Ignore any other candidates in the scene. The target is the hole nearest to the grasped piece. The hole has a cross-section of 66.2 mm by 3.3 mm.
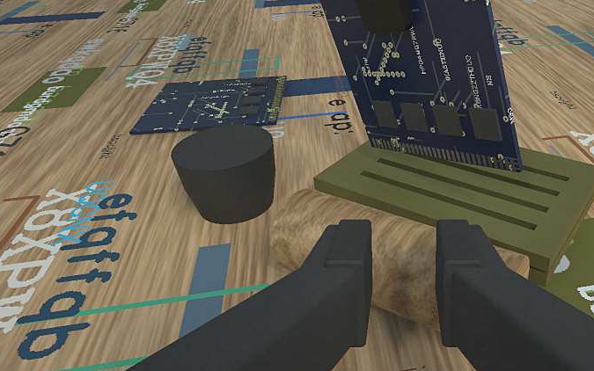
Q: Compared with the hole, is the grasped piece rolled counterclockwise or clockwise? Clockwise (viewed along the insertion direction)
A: clockwise
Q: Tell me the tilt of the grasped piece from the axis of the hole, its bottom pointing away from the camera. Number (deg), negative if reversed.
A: -2
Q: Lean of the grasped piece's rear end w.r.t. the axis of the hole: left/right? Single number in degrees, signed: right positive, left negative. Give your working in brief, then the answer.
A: Bottom at (437, 157)
30 mm back along its center line: (411, 68)
If it were straight, that would be at (438, 66)
The difference has a component of 26.9 px left
At about 3.43 px/mm, that's 26.9 / 3.43 = 7.8 mm
Its rear end leans asin(7.8 / 30) = 15° that way, so its bottom points right
Answer: -15
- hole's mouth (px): (440, 197)
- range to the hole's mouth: 17.1 cm
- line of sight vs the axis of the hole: 57°
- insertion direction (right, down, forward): [0.02, 0.84, 0.54]
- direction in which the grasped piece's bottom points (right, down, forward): [0.28, 0.84, 0.47]
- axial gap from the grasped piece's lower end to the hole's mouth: 14.9 mm
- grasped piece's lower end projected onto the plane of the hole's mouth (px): (436, 195)
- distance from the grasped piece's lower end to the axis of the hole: 1.6 mm
